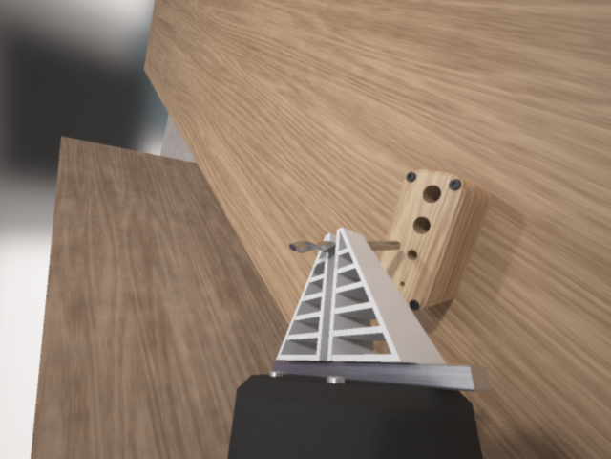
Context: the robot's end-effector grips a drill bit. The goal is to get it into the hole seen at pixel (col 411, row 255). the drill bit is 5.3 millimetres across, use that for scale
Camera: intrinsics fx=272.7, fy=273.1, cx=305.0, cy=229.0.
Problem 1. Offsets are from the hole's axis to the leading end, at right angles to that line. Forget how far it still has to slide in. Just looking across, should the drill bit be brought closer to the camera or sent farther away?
closer

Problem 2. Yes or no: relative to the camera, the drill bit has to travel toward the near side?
Yes

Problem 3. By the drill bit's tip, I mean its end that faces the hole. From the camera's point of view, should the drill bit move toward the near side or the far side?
Toward the near side.

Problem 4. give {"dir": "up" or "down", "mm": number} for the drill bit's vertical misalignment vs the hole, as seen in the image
{"dir": "up", "mm": 6.0}

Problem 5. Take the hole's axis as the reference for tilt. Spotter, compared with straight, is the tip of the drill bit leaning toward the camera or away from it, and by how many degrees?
Toward the camera, 2.9°

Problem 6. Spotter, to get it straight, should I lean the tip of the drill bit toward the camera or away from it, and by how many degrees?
Away from the camera, 2.9°
